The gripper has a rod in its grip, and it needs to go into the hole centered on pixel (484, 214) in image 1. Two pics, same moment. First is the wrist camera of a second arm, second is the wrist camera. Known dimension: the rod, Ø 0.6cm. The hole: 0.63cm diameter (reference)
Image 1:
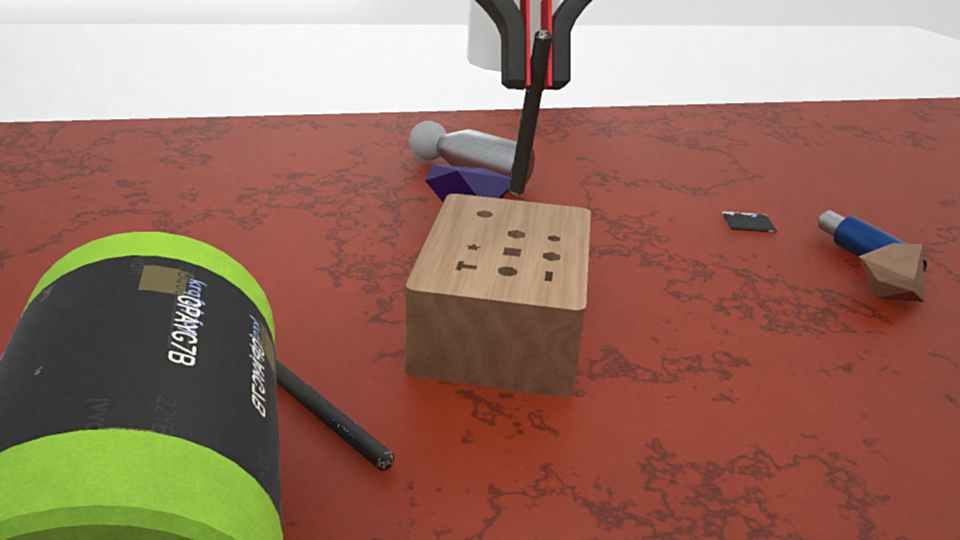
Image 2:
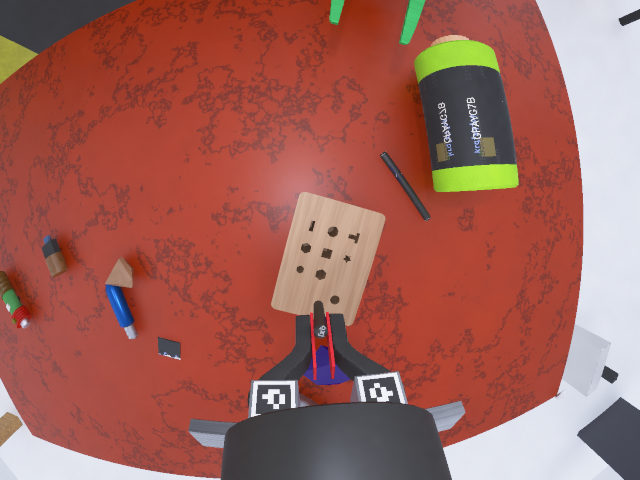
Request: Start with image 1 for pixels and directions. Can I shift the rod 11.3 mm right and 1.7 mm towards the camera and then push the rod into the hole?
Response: No. That move goes the wrong way. Tilt the rod's tail end 4 degrees left and 10 degrees away from the camera, pivoting on its tip. Move the rod 11.3 mm left and 1.7 mm towards the camera. Then slide it straight in.
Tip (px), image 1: [516, 192]
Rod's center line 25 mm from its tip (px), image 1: [526, 134]
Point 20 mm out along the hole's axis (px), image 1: [487, 164]
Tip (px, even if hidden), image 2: [318, 304]
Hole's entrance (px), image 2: [334, 300]
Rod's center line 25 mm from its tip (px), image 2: [319, 313]
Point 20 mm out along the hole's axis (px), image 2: [338, 311]
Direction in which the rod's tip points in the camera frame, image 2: [-0.02, 0.05, 1.00]
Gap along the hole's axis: 9.0 mm
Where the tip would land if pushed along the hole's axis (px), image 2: [317, 299]
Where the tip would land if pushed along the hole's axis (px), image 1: [514, 214]
